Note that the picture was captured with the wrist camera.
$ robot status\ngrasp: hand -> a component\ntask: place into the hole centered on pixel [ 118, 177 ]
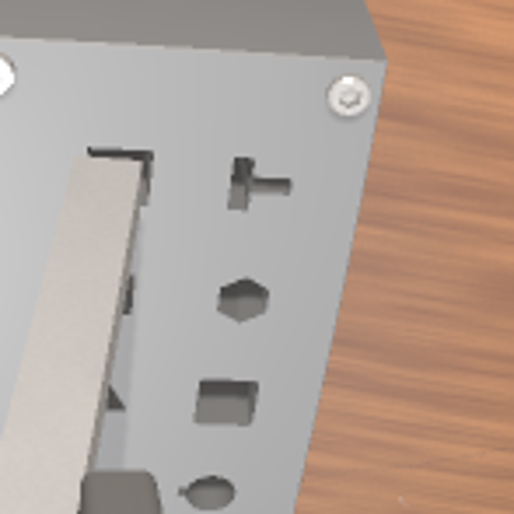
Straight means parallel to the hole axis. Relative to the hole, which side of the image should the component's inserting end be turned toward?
Left
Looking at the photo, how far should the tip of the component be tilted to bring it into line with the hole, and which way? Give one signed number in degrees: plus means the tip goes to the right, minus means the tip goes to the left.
-7°
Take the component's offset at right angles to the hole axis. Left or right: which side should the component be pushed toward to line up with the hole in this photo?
right
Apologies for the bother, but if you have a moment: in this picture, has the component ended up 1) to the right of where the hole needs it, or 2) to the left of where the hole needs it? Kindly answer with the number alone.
2
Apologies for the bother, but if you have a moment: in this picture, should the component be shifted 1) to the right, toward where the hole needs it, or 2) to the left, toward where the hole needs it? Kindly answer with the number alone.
1
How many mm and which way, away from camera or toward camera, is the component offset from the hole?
8.2 mm toward the camera.
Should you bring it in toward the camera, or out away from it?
Out away from it
